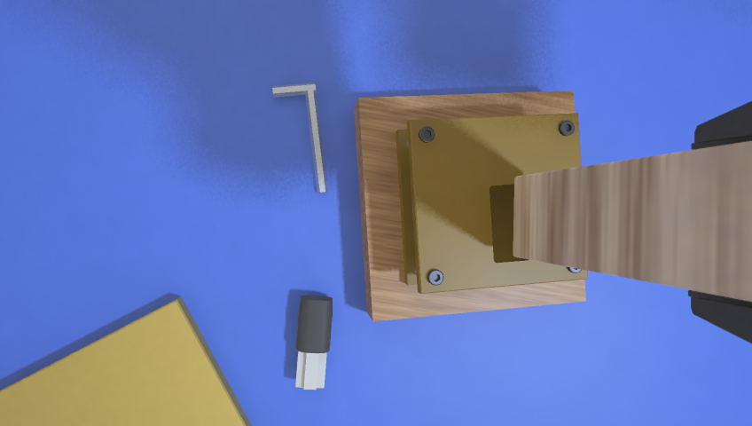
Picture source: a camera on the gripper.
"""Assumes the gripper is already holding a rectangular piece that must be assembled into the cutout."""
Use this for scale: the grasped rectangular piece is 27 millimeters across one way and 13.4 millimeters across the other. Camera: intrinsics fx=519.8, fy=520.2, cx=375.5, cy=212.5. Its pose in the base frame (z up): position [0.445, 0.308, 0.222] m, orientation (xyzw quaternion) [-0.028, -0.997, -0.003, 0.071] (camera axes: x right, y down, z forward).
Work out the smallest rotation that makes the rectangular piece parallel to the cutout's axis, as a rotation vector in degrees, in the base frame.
[0, 2, 0]
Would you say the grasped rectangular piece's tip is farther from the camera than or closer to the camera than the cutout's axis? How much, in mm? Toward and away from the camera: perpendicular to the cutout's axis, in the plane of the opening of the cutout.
Farther, 3 mm
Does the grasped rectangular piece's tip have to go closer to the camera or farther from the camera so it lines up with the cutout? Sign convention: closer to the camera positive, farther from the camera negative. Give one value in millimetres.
+3
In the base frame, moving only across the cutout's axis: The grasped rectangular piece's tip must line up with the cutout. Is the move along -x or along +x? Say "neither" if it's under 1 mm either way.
+x
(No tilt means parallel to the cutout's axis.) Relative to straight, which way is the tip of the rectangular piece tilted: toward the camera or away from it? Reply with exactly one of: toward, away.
toward
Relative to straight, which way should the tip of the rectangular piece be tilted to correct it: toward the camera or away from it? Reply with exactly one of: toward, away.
away
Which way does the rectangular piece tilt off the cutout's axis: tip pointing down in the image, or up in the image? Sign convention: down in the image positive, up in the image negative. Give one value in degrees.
0
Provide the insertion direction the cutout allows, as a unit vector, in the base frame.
[0.00, 0.00, -1.00]
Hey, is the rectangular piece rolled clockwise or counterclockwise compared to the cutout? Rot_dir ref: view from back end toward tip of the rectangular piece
Clockwise
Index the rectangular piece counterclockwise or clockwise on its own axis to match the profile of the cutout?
Counterclockwise
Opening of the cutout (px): (510, 223)
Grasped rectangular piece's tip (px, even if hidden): (530, 216)
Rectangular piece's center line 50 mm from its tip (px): (628, 218)
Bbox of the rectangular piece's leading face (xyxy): [514, 179, 546, 253]
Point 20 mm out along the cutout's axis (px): (535, 224)
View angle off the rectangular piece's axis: 27 degrees
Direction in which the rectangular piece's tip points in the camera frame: [-0.18, 0.00, 0.98]
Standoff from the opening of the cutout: 10 mm
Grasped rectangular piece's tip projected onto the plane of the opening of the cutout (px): (517, 216)
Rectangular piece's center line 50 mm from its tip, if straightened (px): (620, 218)
